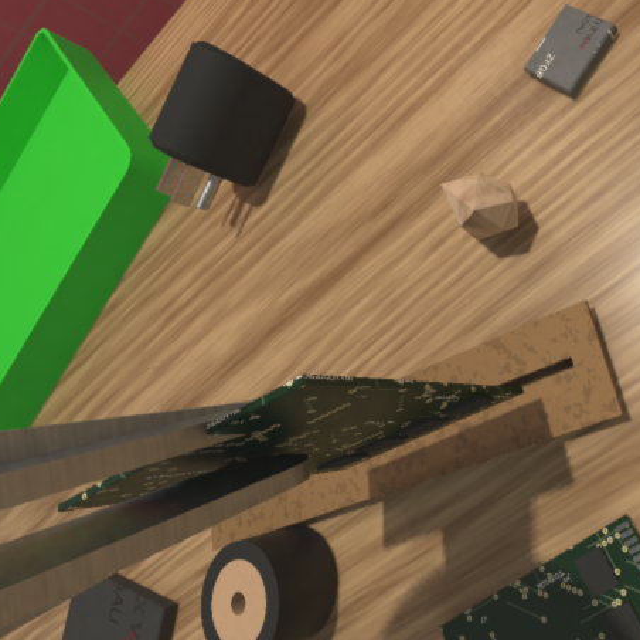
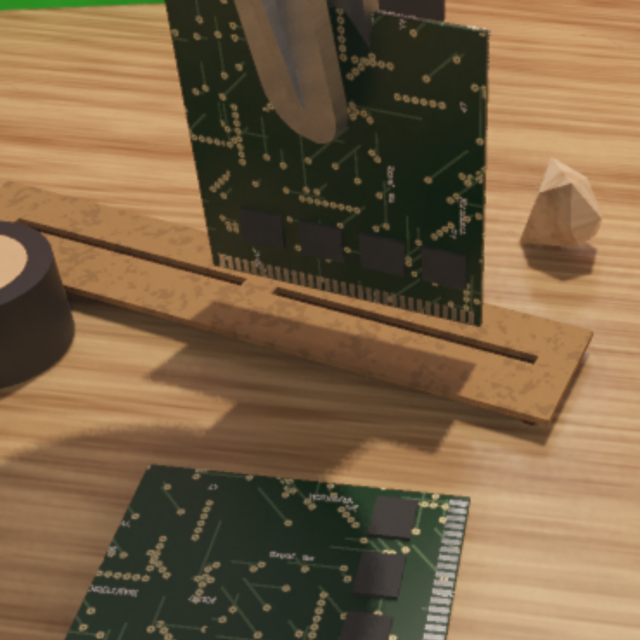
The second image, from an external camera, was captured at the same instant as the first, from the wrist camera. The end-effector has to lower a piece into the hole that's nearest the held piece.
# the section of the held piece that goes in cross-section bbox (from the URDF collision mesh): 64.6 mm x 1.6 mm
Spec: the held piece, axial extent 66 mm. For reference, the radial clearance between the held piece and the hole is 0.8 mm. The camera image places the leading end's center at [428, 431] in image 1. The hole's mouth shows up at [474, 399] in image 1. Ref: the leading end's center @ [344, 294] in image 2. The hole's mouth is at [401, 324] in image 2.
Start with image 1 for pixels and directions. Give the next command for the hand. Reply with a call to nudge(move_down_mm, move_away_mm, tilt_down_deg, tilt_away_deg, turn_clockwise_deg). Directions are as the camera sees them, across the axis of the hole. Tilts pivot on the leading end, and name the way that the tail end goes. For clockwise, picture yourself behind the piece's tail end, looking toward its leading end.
nudge(-8.3, -9.2, 0, 0, 2)
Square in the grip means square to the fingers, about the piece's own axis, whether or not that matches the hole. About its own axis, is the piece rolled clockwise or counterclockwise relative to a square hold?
counterclockwise
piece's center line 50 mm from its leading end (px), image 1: [259, 444]
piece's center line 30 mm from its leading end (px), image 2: [334, 176]
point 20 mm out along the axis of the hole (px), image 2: [398, 252]
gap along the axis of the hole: 9 mm
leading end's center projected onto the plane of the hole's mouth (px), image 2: [347, 326]
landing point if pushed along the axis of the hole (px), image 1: [448, 429]
